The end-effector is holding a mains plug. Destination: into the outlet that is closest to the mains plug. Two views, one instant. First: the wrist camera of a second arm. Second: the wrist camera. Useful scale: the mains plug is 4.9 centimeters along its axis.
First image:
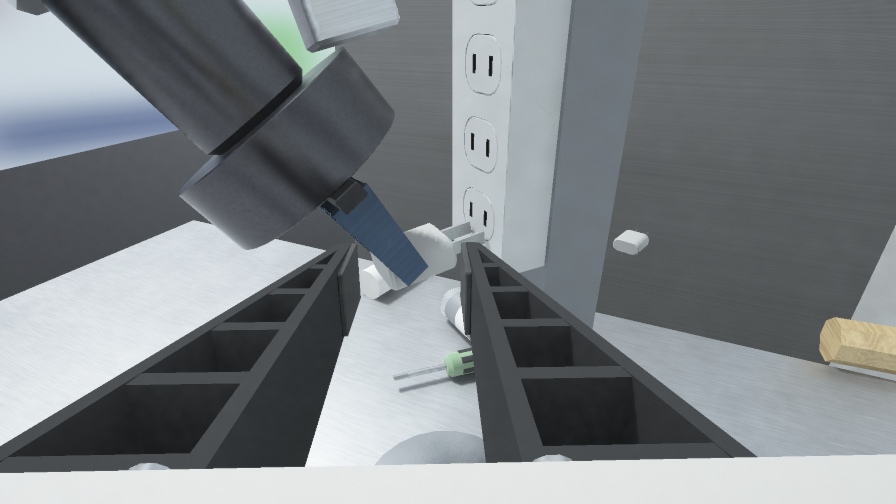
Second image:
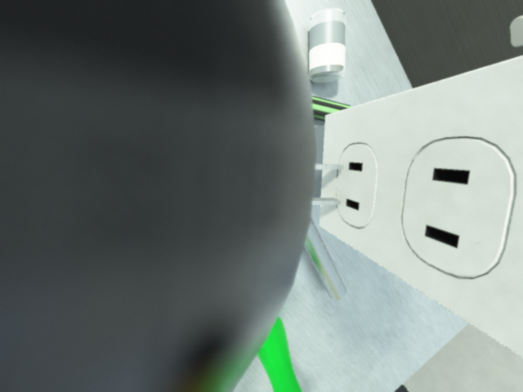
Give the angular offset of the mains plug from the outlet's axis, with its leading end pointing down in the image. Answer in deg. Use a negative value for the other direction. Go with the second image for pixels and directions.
1

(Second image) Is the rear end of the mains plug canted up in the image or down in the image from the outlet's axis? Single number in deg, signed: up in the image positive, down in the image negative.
1

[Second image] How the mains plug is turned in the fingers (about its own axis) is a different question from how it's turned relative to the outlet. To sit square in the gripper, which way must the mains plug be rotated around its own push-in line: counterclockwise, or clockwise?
It must be rotated counterclockwise, by 11 degrees.

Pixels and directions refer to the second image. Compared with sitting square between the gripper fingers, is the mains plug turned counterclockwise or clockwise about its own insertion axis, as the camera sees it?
Clockwise

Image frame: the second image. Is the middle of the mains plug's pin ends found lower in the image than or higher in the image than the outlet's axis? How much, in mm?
Higher, 1 mm

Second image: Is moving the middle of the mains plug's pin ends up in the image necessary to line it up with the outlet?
No

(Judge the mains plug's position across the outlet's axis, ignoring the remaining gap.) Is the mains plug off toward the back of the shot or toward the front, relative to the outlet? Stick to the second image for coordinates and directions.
Toward the back

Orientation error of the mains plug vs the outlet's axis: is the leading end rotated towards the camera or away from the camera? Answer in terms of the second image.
Towards

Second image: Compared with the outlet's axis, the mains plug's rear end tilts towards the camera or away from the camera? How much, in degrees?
Away, 8°

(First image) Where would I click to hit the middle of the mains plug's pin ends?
(477, 231)

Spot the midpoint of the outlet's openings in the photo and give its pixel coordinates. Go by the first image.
(478, 213)

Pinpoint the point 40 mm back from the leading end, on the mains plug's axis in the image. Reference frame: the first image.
(399, 260)

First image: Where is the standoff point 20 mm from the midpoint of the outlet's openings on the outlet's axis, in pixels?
(439, 221)

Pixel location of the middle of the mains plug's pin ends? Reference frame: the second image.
(338, 184)

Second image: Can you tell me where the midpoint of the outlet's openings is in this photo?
(353, 185)

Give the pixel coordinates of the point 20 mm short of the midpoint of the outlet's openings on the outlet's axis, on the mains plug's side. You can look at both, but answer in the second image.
(297, 186)

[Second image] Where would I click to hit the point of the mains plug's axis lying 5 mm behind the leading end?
(325, 184)

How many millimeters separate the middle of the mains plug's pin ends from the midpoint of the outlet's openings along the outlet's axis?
1 mm

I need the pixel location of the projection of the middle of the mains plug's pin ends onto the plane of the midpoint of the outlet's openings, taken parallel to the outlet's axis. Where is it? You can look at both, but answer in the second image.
(340, 184)

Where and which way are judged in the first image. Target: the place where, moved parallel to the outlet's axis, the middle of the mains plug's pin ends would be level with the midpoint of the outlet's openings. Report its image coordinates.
(478, 231)
